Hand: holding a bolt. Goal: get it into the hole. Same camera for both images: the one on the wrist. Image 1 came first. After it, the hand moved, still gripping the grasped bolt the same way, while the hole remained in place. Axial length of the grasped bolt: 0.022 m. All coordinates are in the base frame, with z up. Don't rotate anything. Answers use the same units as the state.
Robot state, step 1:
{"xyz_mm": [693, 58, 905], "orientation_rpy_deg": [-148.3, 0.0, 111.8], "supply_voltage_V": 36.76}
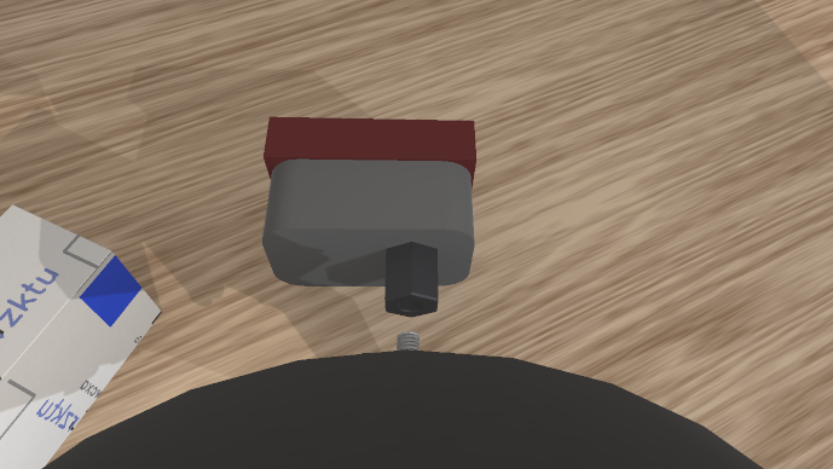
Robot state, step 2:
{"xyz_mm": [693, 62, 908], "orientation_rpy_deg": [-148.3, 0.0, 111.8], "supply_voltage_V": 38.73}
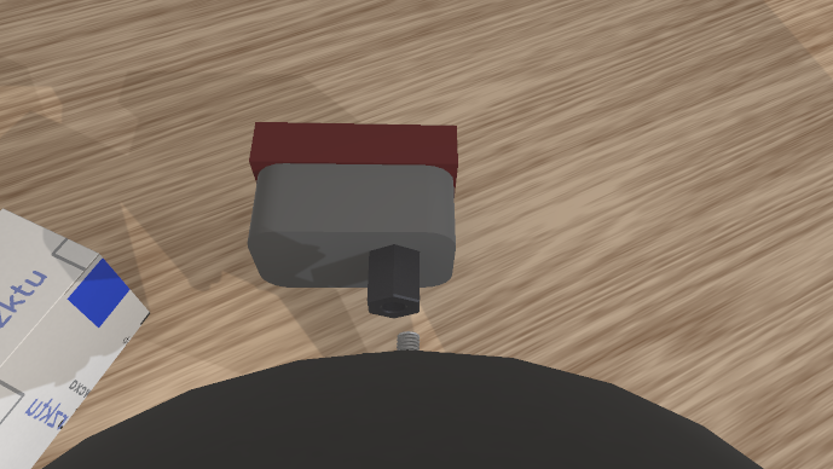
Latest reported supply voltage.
38.73 V

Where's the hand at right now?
[693, 62, 908]

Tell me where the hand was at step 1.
[693, 58, 905]
